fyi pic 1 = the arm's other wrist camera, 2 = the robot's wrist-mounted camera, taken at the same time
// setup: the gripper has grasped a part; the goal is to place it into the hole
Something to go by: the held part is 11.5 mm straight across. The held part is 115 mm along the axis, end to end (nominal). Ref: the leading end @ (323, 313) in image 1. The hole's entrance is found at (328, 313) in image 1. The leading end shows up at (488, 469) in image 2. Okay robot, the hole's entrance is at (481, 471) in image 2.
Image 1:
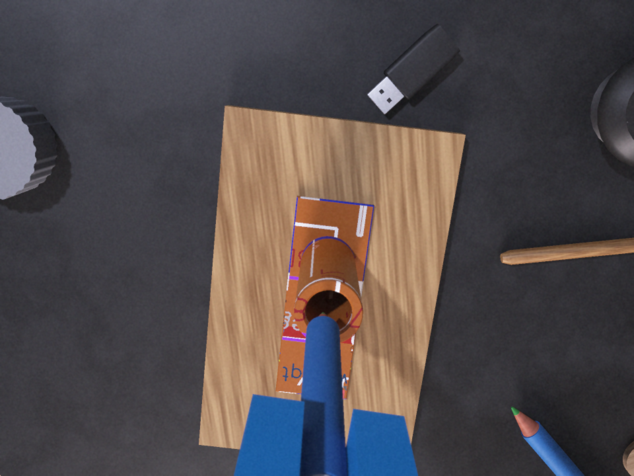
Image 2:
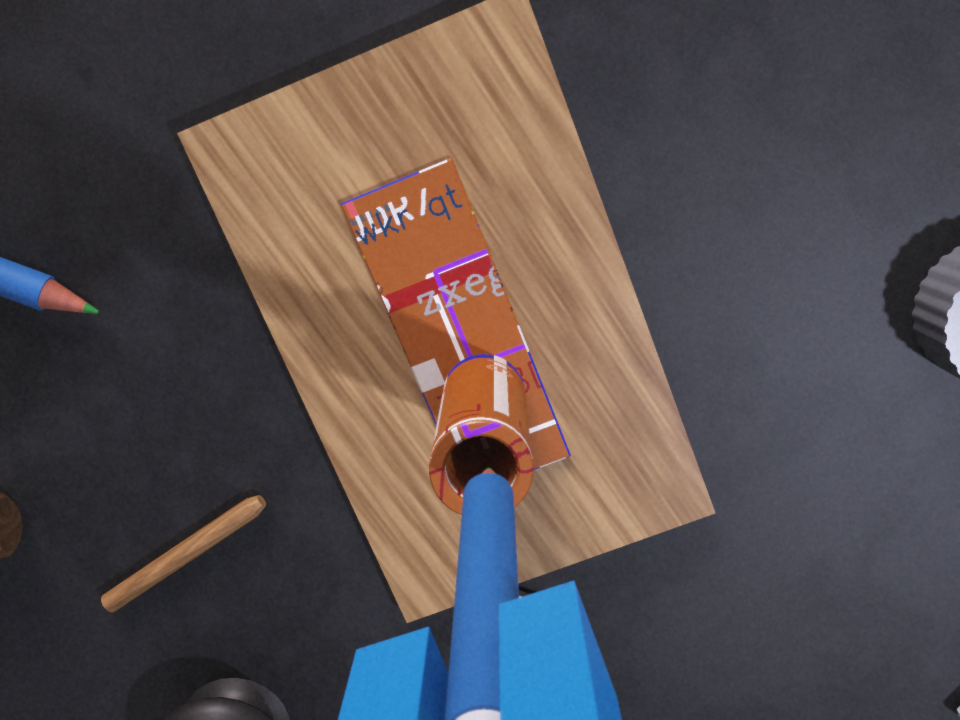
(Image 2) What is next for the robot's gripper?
It's lined up and straight, so guide it straight in.
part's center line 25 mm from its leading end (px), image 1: (322, 341)
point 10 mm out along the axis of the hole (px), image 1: (328, 323)
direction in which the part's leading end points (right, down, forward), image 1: [0.01, -0.26, 0.97]
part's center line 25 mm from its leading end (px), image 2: (488, 511)
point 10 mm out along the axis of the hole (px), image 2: (480, 486)
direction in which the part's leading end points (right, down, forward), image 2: [0.01, -0.26, 0.97]
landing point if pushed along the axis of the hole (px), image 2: (488, 468)
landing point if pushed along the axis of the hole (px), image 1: (323, 312)
